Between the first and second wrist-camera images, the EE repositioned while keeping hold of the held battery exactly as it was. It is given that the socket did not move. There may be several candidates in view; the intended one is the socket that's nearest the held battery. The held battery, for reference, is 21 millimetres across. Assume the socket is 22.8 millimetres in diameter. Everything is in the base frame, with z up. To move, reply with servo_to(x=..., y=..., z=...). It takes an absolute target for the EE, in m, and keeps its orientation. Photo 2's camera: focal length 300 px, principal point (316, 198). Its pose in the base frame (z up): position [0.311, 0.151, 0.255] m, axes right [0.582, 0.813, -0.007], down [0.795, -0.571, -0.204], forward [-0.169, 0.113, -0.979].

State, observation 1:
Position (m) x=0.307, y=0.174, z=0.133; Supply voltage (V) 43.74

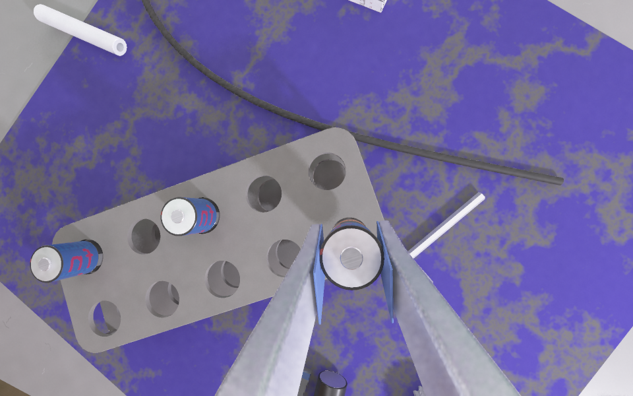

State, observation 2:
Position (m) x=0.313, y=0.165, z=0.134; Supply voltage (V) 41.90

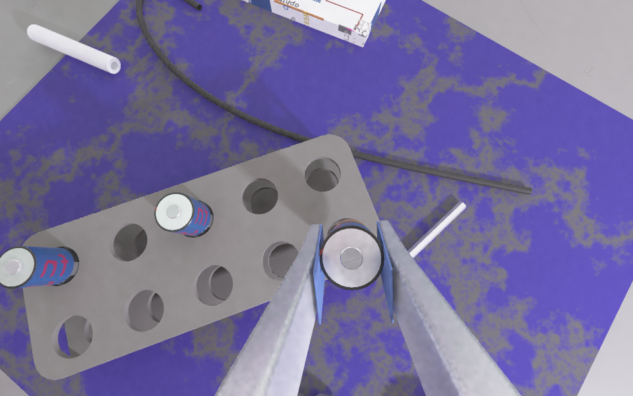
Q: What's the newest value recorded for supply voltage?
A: 41.90 V
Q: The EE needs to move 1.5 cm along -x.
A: servo_to(x=0.298, y=0.165, z=0.134)
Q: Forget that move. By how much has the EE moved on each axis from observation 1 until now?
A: x=0.006, y=-0.009, z=0.001
